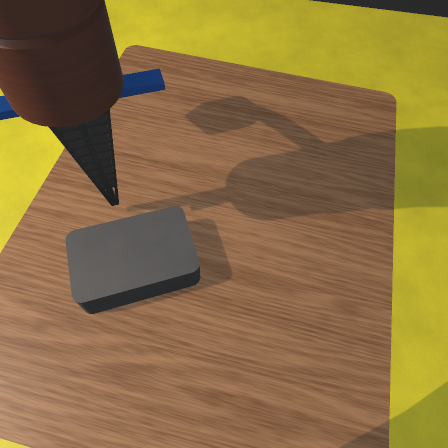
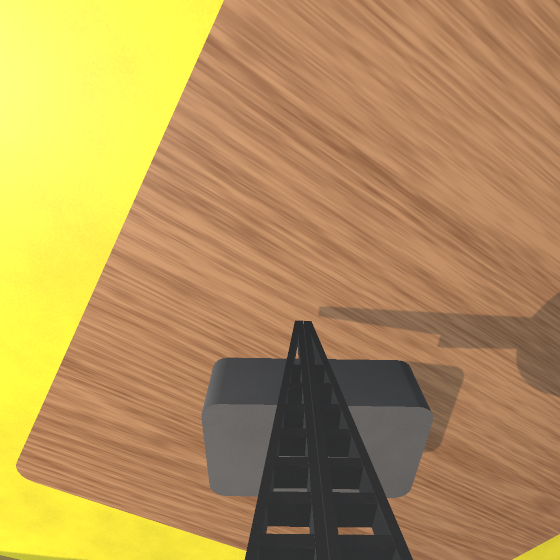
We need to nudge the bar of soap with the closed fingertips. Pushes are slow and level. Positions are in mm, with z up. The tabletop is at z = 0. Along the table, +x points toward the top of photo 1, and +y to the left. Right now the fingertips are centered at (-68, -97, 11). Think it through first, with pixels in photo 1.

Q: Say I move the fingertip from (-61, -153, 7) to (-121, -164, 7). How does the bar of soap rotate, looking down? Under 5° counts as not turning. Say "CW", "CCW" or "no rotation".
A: Center of mass: (134, 258)
Path: (184, 199) to (194, 265)
Looking along the push, its line passes 43 mm left of the center of mass.
Pushing on the left turns it clockwise.
Answer: CW
